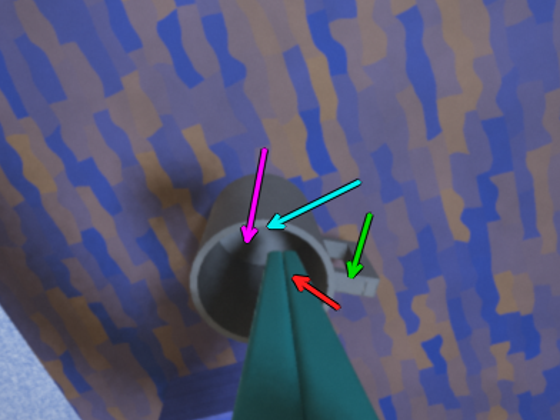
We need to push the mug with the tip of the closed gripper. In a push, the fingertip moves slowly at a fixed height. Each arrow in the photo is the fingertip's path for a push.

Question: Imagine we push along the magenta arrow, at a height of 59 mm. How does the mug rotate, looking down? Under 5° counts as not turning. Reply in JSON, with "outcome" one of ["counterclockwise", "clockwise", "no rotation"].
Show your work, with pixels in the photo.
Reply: The push goes from [264, 150] to [247, 240].
In the photo, it goes mostly down.
The center of mass is at [271, 245]. Projected to the push's height, it's at [273, 269].
The push's line passes left of the center of mass.
Pushing down, left of the center of mass, turns it counterclockwise.
Answer: {"outcome": "counterclockwise"}
